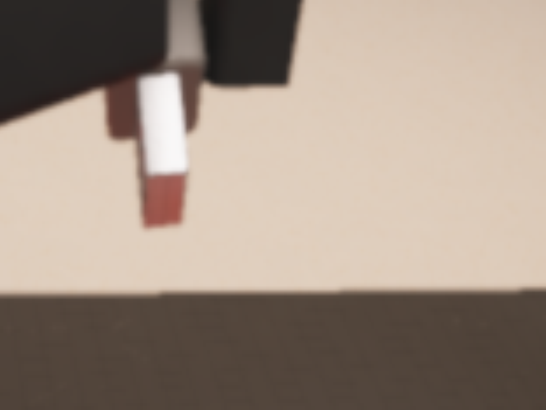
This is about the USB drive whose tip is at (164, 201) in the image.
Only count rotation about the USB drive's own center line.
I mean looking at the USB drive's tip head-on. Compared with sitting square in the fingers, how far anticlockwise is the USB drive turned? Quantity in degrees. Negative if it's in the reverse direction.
11.9
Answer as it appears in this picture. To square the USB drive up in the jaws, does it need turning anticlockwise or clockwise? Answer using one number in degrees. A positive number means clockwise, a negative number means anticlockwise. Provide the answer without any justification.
11.9
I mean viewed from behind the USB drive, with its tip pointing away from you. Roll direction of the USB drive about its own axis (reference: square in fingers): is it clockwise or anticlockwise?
clockwise
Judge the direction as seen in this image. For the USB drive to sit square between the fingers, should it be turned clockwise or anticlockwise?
clockwise
